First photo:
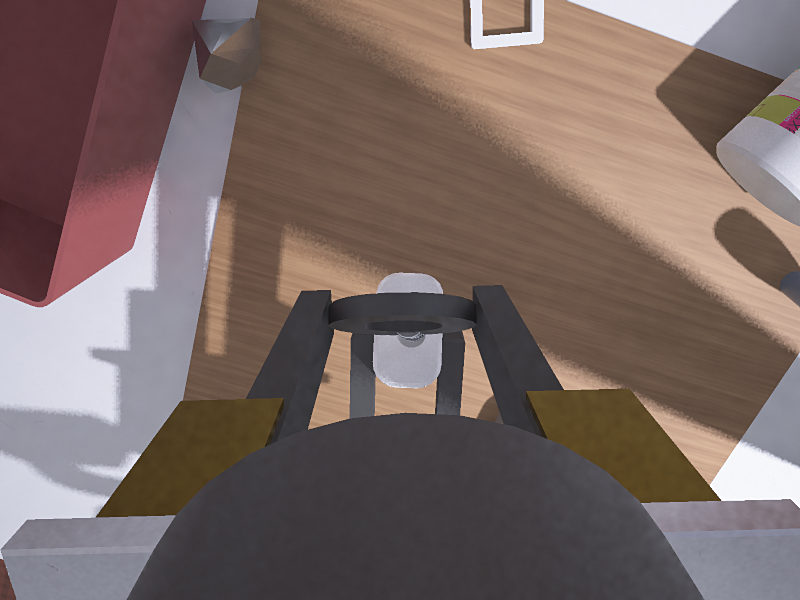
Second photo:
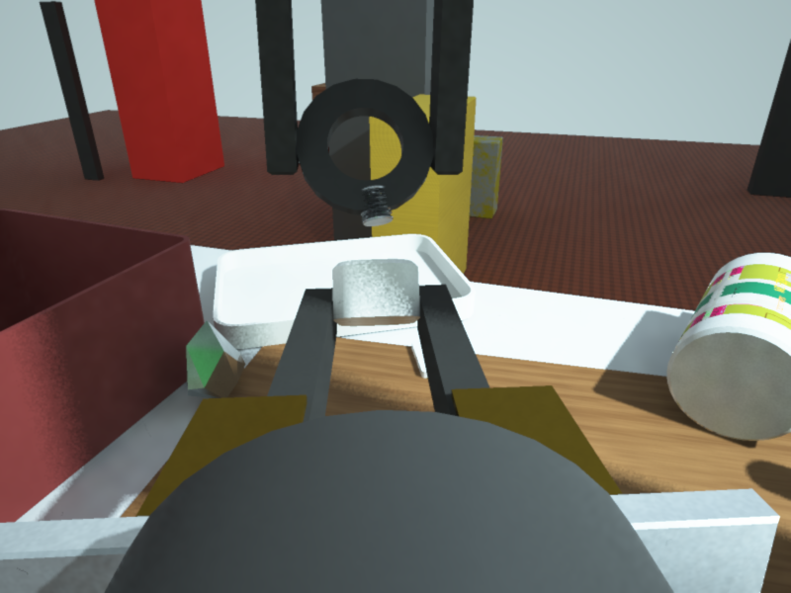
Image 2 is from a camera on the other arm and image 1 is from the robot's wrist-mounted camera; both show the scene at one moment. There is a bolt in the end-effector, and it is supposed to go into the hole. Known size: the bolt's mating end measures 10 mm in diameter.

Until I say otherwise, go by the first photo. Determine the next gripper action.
Swing the bolt's rear end 8 deg to the right, pivoting on its tip. Then guide it straight in.
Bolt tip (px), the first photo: (412, 327)
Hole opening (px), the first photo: (411, 333)
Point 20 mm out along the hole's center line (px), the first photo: (412, 325)
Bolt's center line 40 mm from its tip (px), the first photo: (394, 307)
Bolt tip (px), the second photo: (378, 222)
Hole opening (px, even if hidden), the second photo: (379, 269)
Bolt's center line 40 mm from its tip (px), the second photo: (357, 101)
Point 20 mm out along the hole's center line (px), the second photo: (377, 206)
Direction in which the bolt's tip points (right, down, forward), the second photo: [0.17, 0.98, -0.10]
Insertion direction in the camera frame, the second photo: [0.04, 0.99, -0.11]
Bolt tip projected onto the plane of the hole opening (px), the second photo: (379, 269)
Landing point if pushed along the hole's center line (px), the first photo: (411, 332)
